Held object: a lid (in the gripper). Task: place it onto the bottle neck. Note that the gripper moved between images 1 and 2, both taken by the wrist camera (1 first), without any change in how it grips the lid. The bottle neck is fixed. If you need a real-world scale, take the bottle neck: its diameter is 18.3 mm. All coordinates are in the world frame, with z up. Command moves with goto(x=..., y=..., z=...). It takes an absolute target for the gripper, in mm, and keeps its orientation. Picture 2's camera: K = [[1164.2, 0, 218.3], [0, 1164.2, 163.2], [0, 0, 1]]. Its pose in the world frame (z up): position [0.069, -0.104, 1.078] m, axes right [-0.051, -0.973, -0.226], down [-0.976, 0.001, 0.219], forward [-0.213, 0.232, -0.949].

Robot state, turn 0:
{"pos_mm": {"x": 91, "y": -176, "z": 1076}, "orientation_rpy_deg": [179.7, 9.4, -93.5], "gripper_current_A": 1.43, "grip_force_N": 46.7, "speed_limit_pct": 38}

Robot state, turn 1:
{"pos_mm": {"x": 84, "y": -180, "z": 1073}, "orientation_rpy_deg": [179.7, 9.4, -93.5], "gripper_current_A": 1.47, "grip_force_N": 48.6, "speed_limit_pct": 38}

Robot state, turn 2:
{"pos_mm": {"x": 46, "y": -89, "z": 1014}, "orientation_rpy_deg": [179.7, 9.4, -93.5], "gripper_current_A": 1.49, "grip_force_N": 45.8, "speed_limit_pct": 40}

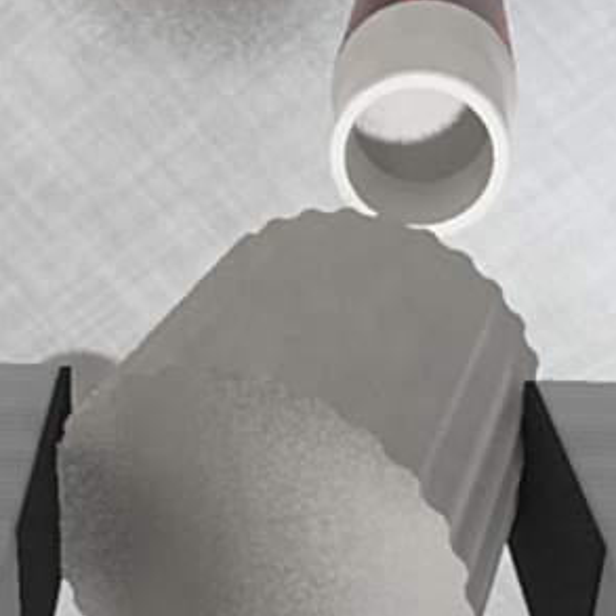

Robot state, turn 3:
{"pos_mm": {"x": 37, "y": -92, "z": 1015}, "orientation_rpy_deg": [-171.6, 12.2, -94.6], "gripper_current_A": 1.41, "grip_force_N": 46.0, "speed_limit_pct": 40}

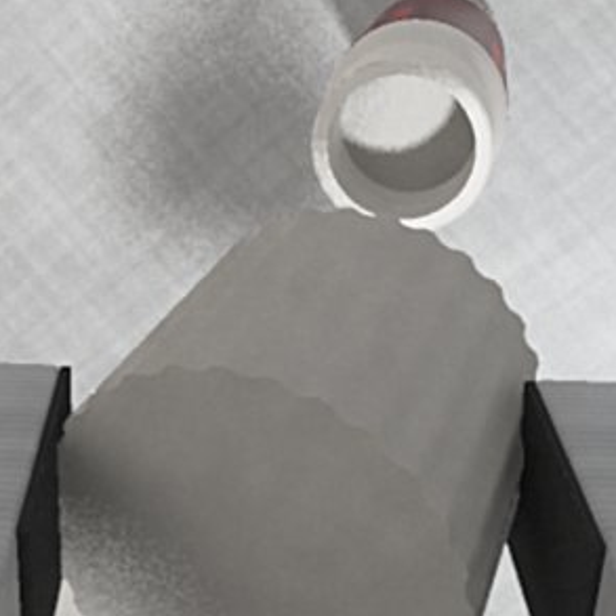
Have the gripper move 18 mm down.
goto(x=37, y=-92, z=997)
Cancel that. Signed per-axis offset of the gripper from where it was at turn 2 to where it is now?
{"x": -9, "y": -3, "z": 1}
